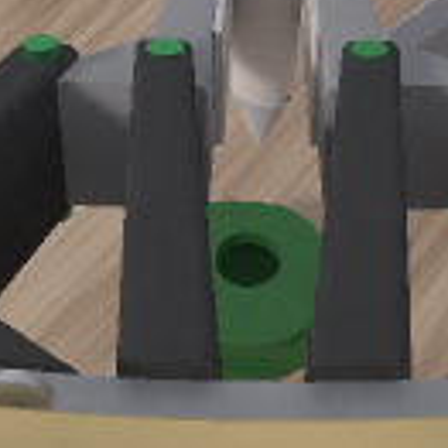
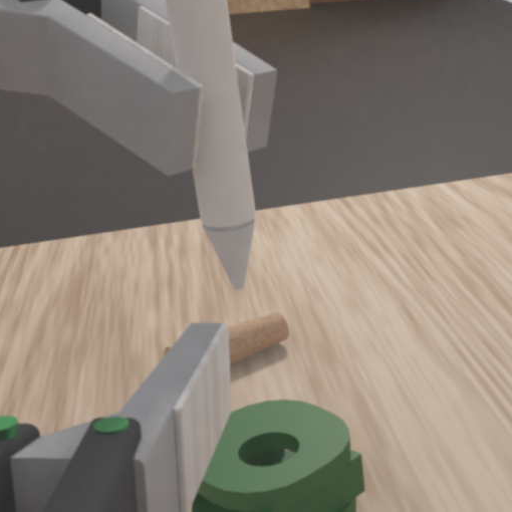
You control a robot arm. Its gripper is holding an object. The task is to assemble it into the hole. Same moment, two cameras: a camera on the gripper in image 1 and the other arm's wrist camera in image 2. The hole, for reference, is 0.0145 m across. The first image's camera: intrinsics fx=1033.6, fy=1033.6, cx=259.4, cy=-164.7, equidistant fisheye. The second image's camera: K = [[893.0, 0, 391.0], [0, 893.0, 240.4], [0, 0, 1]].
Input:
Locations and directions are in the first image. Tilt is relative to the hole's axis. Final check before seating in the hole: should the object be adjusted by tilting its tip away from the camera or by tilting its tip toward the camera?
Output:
It should be adjusted by tilting its tip 2.0° away from the camera.
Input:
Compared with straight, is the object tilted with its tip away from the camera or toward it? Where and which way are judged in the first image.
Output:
It's tilted with its tip toward the camera.
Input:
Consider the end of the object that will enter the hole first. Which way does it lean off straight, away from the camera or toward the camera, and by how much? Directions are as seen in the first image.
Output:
Toward the camera, 2.0°
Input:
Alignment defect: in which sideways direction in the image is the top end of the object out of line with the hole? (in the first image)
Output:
Right
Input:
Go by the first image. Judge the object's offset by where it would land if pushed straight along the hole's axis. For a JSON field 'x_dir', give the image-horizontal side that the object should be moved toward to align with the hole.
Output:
left
